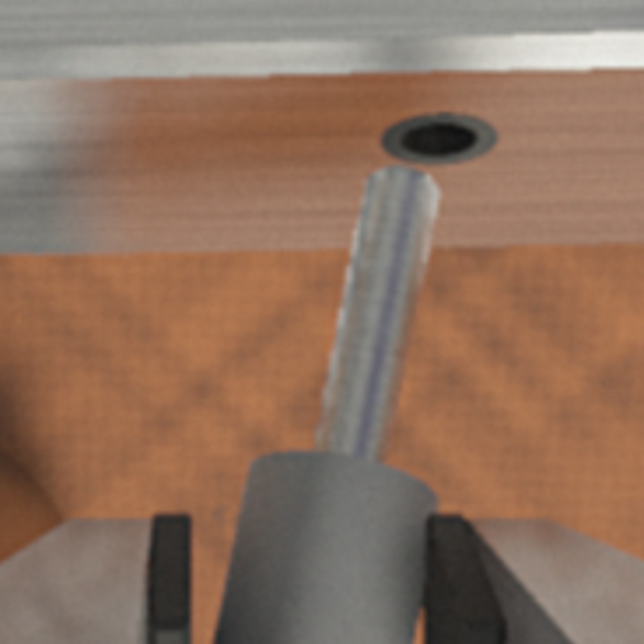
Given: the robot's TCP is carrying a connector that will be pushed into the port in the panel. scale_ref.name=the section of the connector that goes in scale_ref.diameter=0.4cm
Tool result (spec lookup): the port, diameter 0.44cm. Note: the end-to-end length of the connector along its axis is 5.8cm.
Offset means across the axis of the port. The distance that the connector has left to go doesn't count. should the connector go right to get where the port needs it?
yes
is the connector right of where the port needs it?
no
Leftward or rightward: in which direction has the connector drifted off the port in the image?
Leftward
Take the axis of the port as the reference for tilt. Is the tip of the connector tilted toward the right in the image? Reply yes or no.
yes
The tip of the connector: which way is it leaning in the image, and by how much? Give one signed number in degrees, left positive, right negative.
-11°
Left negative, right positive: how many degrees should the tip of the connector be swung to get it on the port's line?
-11°
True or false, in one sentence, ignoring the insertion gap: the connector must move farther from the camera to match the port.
True, it must move farther from the camera.
